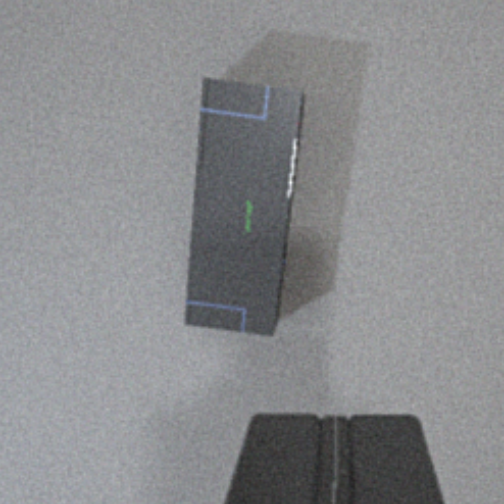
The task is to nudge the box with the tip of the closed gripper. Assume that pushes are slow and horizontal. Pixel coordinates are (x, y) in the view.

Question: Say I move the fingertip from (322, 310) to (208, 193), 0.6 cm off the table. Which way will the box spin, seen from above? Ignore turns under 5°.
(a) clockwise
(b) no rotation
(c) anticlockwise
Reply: a
